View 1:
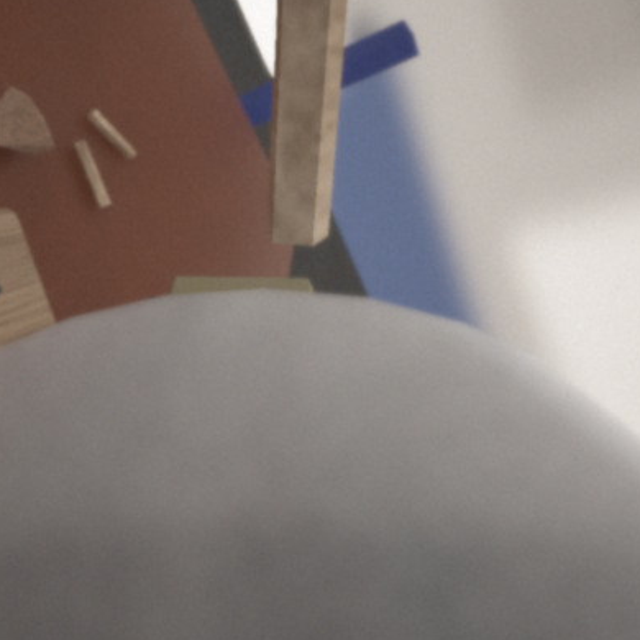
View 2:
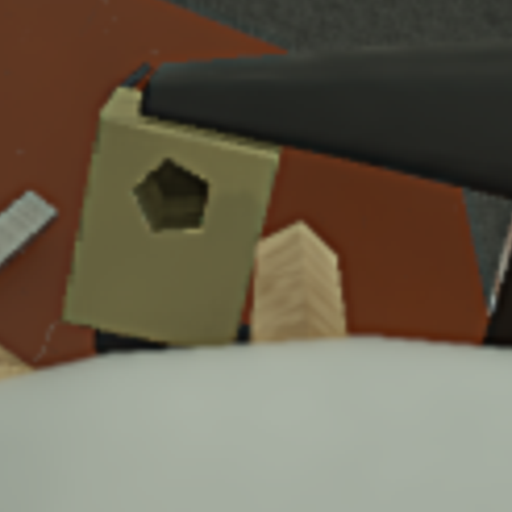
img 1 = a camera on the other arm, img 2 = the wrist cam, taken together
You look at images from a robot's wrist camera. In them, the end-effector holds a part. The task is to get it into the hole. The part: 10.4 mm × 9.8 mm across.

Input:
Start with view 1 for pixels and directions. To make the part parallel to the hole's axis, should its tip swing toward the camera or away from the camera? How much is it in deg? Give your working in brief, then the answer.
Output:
If it were straight, the part would be seen about 72° from end-on
It's seen about 72° from end-on
Its tail end leans 72 - 72 = 0°
Answer: 0°
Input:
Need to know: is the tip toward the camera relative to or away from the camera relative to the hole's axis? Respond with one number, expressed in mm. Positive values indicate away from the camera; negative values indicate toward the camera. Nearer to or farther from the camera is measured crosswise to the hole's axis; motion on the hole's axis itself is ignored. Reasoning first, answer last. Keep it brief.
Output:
View 1: tip at [295, 235], hole at [271, 299]
View 2: tip at [294, 260], hole at [172, 199]
Let g be the gap along the axis, d the offset away from view 1's camera, and s the offset to the right in view 1
s ≈ 3.9 mm
In view 1 it looks 10.7 mm out along the axis: 0.9 g + 0.43 d - 0.01 s = 10.7
In view 2 it looks 17.4 mm across the axis (right is positive): -1.0 d + 0.03 s = 17.4
Solving: g = 20.2 mm, d = -17.3 mm
Answer: -17.3
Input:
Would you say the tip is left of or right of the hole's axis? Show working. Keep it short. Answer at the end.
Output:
Tip at [295, 235], hole at [271, 299]
Gap along the axis ≈ 20.2 mm
Pushed straight in, it lands at [289, 341]
Its miss has a component of 19.7 px right
Scale that way ≈ 5.03 px/mm
Offset = 19.7 / 5.03 = 3.9 mm
Answer: right
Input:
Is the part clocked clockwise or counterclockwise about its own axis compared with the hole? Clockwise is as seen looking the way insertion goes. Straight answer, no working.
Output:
clockwise
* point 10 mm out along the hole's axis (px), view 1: [273, 256]
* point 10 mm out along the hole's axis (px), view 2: [165, 220]
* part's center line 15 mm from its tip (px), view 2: [295, 303]
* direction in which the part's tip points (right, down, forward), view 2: [0.00, -0.31, 0.95]
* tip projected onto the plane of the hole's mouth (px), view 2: [292, 214]
